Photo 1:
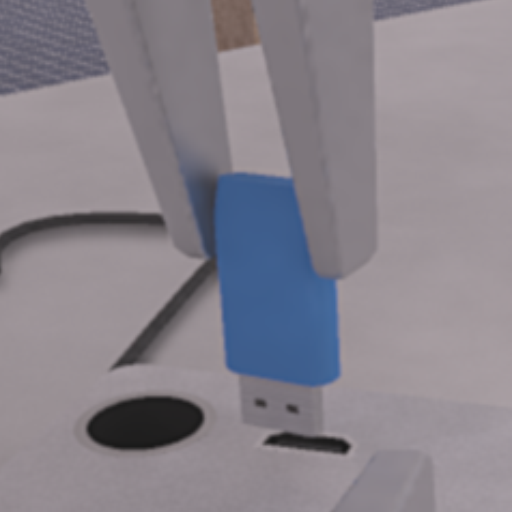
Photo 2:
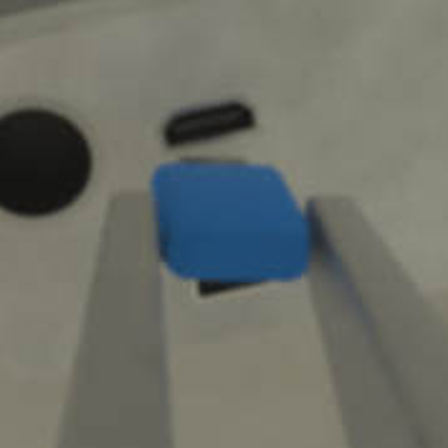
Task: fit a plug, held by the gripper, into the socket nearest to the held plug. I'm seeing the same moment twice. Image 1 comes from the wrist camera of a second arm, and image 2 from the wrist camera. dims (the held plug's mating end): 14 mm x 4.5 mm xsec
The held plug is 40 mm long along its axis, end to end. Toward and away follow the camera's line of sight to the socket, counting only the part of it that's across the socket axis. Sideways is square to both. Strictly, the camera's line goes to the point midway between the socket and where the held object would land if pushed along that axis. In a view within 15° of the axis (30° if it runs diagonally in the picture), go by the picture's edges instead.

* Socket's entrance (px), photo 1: (309, 442)
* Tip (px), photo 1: (286, 426)
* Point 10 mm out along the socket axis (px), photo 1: (304, 390)
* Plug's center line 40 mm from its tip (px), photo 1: (271, 180)
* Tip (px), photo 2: (211, 170)
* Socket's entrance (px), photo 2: (208, 123)
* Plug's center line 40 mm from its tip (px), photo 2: (238, 256)
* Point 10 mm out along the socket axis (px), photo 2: (218, 147)
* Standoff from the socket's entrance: 6.0 mm
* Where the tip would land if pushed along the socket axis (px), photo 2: (206, 155)
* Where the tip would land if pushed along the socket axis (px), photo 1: (289, 457)

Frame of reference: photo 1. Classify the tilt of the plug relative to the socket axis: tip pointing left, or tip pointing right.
Left

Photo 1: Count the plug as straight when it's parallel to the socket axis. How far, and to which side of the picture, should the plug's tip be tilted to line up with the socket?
2° to the right

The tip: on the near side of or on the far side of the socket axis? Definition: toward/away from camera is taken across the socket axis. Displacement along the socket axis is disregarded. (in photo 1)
Near side

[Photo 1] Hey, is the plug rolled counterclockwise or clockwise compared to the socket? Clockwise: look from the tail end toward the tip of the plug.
Clockwise

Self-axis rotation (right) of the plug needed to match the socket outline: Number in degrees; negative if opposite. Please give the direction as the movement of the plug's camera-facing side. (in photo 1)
+14

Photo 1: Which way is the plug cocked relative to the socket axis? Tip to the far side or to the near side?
Near side

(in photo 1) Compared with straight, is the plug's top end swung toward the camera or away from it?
The top end is swung away from the camera.
